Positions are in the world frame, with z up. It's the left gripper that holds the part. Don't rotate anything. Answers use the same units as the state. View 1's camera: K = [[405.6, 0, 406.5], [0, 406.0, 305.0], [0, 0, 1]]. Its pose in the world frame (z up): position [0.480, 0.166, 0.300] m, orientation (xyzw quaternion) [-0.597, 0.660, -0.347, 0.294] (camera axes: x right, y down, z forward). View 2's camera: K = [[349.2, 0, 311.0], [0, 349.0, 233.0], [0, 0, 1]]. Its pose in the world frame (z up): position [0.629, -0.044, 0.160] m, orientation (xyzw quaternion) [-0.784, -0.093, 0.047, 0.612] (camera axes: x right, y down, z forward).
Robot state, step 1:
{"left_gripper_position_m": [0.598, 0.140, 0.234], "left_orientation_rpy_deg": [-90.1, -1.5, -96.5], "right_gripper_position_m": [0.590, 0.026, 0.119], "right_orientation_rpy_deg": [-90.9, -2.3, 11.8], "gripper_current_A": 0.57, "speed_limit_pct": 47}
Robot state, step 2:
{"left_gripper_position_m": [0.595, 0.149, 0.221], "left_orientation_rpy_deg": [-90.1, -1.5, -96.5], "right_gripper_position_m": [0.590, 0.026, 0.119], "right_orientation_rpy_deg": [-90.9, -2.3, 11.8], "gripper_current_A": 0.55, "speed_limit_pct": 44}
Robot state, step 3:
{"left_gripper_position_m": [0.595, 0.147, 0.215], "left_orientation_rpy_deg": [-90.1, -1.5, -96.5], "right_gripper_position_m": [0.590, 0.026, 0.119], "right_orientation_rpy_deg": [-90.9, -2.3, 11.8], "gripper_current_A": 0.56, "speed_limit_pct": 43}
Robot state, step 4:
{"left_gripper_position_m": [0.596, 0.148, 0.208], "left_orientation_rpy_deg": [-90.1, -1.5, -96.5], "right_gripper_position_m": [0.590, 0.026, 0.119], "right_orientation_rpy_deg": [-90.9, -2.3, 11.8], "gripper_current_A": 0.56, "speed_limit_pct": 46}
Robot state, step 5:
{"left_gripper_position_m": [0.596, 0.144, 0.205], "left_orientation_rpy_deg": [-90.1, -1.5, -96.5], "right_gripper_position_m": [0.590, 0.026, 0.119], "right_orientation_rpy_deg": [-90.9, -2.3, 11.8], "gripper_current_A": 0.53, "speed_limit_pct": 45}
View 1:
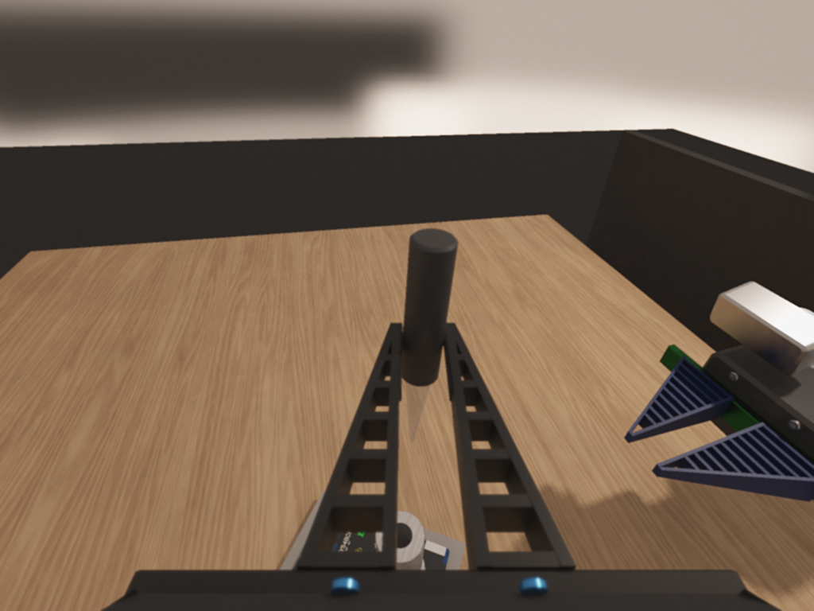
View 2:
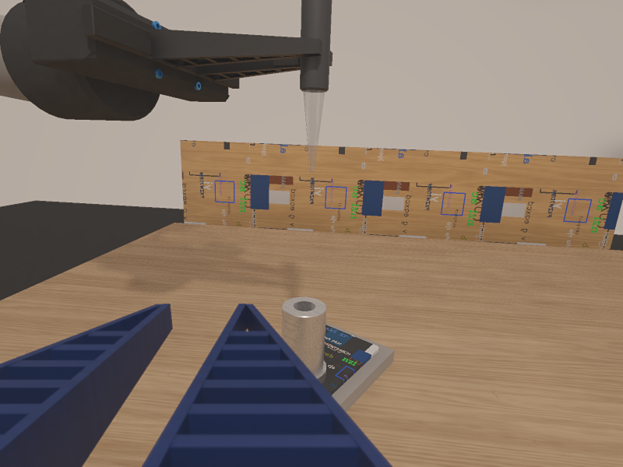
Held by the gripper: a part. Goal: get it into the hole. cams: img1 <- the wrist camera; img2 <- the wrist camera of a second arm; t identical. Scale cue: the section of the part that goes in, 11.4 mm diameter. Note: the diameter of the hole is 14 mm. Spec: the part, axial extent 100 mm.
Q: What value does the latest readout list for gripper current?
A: 0.53 A

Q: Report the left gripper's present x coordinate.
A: 0.596
